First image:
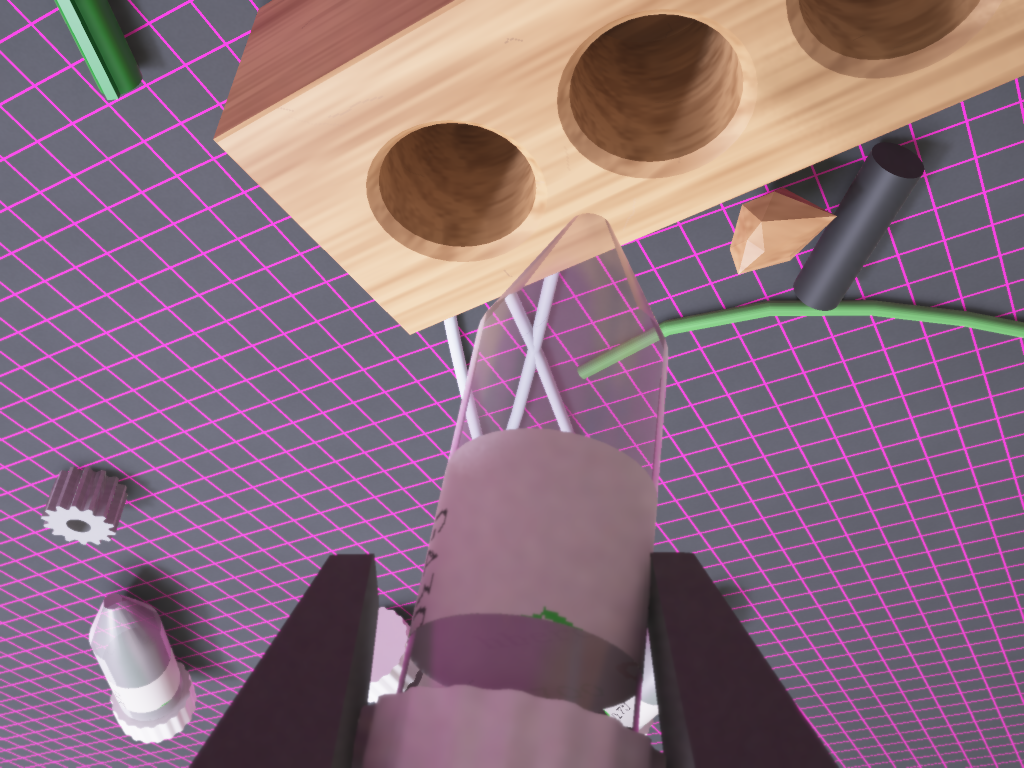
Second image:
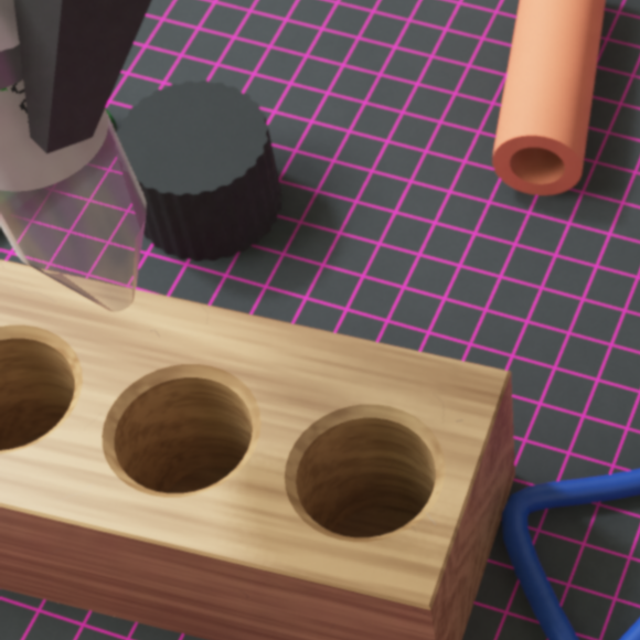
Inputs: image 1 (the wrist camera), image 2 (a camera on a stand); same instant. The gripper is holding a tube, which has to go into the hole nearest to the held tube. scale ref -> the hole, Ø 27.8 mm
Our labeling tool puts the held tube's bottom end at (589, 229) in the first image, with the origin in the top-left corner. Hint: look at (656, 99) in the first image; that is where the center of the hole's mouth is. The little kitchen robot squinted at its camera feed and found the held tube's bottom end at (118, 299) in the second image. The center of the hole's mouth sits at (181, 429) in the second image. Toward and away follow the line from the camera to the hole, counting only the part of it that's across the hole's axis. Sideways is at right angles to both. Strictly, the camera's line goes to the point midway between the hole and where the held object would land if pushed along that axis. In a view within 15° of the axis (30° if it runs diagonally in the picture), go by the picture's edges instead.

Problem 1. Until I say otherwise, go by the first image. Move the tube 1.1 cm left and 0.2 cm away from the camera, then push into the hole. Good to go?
No. That move goes the wrong way. Swing the tube's tail end 7 deg right, pivoting on its tip. Shift the tube 1.1 cm right and 0.2 cm away from the camera. Then slide it straight in.
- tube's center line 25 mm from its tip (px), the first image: (568, 368)
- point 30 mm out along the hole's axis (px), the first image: (668, 225)
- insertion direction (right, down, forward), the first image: [0.03, -0.76, 0.65]
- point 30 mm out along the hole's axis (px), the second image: (152, 343)
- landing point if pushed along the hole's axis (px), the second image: (152, 393)
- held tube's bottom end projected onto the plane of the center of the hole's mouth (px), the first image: (586, 94)
